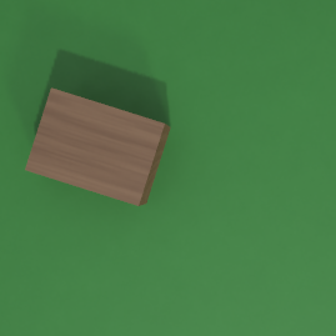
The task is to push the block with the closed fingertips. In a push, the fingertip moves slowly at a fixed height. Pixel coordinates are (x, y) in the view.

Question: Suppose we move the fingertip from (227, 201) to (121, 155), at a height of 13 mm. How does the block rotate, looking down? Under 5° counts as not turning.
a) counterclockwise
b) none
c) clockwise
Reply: b
